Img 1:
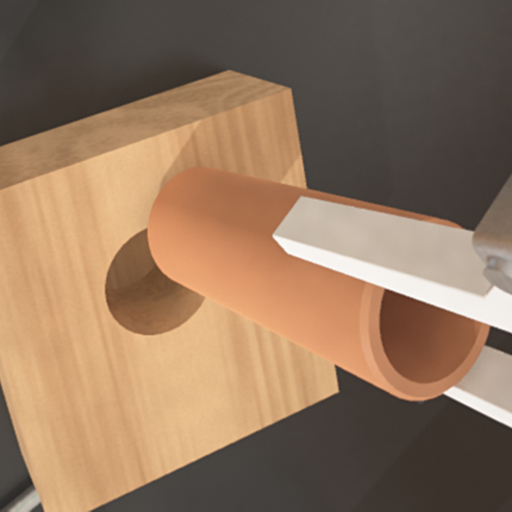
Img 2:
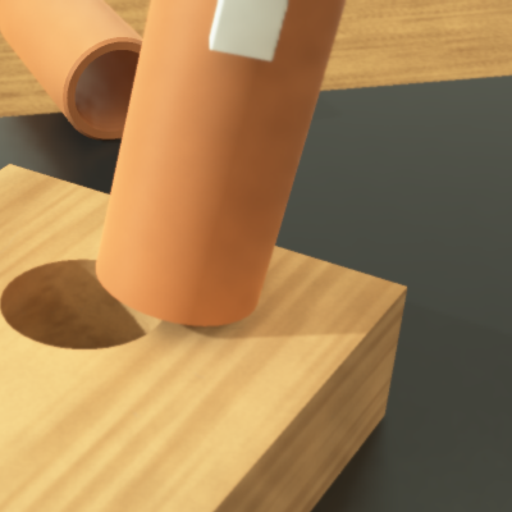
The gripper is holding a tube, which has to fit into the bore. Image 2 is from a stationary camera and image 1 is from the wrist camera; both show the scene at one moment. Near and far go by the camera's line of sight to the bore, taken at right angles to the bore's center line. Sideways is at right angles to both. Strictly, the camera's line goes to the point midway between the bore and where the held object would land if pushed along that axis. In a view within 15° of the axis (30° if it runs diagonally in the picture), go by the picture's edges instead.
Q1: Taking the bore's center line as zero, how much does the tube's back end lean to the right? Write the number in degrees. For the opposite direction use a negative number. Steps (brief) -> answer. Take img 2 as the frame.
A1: Tip at (176, 281)
30 mm back along its center line: (214, 132)
If it were straight, that would be at (185, 132)
The difference has a component of 28.9 px to the right
At about 5.86 px/mm, that's 28.9 / 5.86 = 4.9 mm
Its back end leans asin(4.9 / 30) = 9° that way, so its tip points to the left
Final answer: 9

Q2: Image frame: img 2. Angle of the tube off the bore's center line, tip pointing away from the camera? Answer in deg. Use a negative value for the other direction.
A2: -3

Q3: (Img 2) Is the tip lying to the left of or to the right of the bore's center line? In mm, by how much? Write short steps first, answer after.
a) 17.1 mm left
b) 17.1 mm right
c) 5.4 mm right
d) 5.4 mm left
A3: Tip at (176, 281), bore at (82, 302)
Gap along the axis ≈ 2.8 mm
Pushed straight in, it lands at (176, 293)
Its miss has a component of 92.9 px to the right
Scale that way ≈ 5.42 px/mm
Offset = 92.9 / 5.42 = 17.1 mm
Final answer: b

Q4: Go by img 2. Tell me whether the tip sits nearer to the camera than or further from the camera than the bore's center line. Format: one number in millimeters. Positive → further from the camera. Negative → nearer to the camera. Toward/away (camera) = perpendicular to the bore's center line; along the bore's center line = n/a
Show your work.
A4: Img 2: tip at (176, 281), bore at (82, 302)
Img 1: tip at (199, 226), bore at (159, 280)
Let g be the gap along the axis, d the offset away from img 2's camera, and s the offset to the right in img 2
s ≈ 17.2 mm
In img 2 it looks 4.0 mm out along the axis: 0.84 g + 0.54 d - 0.02 s = 4.0
In img 1 it looks -1.9 mm out along the axis: 0.59 g - 0.8 d - 0.02 s = -1.9
Solving: g = 2.7 mm, d = 3.9 mm
Final answer: 3.9
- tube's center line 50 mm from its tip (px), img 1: (348, 280)
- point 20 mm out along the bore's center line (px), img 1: (197, 317)
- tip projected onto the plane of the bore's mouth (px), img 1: (194, 222)

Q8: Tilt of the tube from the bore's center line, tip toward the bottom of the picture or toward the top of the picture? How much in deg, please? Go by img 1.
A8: down, 10°
